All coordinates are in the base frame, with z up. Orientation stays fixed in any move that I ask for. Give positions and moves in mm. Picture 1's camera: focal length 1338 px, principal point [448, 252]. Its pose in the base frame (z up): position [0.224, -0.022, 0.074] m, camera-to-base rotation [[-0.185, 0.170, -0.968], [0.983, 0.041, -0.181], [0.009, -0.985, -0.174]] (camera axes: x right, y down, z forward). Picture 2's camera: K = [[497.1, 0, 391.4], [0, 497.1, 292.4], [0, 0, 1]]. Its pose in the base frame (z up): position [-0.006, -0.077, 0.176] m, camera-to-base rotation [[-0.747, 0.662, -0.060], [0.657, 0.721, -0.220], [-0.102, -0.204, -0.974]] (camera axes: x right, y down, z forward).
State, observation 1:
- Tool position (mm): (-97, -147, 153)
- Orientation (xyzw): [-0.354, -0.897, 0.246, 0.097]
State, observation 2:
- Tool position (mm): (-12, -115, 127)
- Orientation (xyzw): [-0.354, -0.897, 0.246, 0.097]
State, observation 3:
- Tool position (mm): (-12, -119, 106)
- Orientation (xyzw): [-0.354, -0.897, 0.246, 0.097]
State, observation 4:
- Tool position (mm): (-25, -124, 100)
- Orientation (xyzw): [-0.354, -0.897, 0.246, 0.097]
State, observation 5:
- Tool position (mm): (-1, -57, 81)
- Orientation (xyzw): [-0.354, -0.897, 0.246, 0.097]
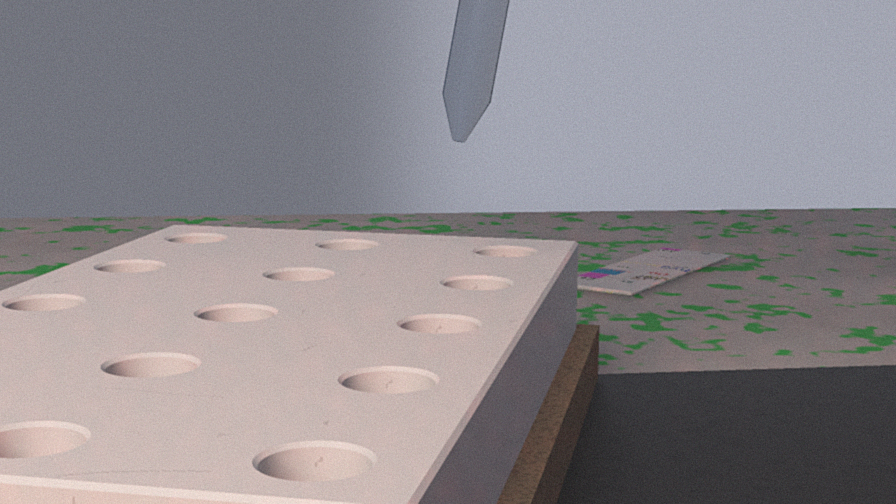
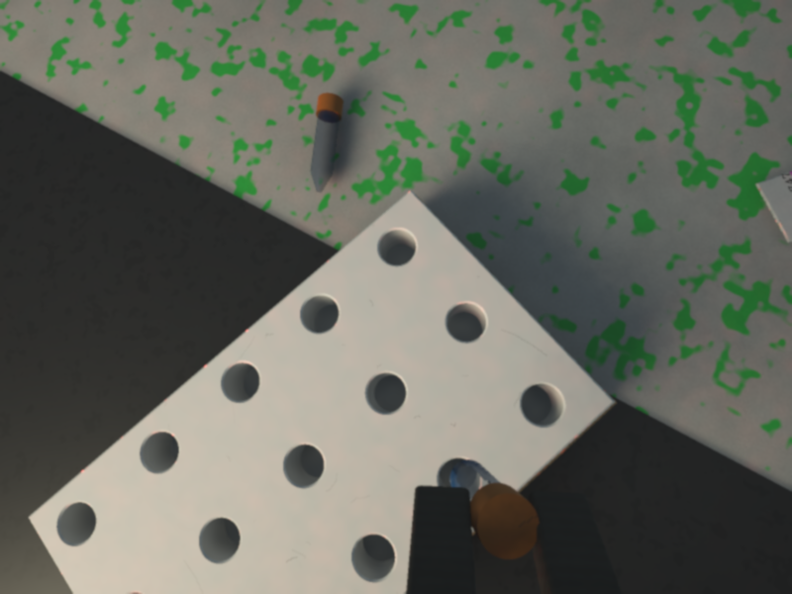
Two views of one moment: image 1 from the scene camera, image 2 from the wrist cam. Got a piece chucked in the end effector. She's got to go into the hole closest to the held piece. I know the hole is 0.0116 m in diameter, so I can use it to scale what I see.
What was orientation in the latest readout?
[-0.354, -0.897, 0.246, 0.097]
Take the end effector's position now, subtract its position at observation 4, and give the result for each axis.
(24, 67, -19)
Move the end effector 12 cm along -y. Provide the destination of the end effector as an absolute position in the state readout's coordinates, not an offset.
(-1, -177, 81)
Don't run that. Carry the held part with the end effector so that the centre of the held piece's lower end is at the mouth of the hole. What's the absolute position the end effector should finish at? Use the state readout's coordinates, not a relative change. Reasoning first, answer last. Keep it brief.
Now at (-1, -57, 81)
Move by (4, 4, -23)
x: -1 + 4 = 3
y: -57 + 4 = -53
z: 81 - 23 = 58
=> (3, -53, 58)
